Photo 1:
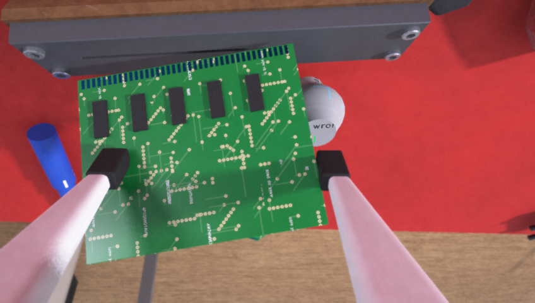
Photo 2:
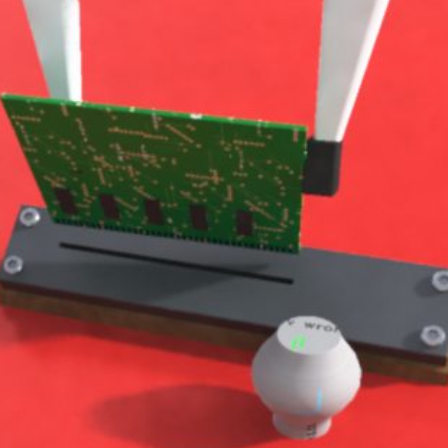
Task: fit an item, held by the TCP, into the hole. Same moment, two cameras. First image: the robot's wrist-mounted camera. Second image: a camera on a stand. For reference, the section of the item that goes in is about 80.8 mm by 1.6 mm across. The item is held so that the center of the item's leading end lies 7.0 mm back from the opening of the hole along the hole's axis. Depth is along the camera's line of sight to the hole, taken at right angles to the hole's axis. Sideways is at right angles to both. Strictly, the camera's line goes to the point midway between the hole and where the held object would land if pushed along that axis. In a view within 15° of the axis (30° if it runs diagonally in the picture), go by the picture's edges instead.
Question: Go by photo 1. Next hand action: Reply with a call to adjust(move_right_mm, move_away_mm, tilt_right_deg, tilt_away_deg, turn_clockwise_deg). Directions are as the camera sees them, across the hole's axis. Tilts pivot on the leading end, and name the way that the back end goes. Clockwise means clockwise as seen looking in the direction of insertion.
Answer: adjust(0.5, 5.9, -5, 3, 4)
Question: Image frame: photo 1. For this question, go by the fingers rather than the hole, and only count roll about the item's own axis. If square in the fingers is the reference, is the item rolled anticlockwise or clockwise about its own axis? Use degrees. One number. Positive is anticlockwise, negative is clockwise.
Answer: 4.4
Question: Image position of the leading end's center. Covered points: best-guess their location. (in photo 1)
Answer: [185, 62]
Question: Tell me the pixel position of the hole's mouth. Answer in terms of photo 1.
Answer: [186, 52]
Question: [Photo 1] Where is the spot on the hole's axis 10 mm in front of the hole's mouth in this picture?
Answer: [187, 76]
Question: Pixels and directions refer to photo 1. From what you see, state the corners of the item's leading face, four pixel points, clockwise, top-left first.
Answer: [82, 79], [287, 43], [287, 45], [84, 81]
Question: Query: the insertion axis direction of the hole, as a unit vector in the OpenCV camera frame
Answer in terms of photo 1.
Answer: [-0.07, -0.98, 0.19]
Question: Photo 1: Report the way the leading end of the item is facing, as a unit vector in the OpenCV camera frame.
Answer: [-0.16, -0.96, 0.22]
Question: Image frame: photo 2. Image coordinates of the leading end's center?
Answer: [174, 237]
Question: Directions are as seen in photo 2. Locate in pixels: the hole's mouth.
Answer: [171, 262]
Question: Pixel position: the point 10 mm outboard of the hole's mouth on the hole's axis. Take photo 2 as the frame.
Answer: [165, 248]
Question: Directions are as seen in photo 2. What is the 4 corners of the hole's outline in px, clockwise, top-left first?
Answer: [63, 242], [289, 278], [287, 284], [61, 247]
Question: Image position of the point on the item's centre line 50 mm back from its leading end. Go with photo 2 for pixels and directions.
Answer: [156, 147]
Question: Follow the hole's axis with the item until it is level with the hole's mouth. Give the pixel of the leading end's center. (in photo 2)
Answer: [178, 247]
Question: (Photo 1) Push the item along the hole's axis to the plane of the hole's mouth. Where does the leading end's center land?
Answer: [184, 45]
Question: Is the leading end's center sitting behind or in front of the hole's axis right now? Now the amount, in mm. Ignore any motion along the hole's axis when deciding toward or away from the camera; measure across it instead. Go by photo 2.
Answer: Behind, 4 mm
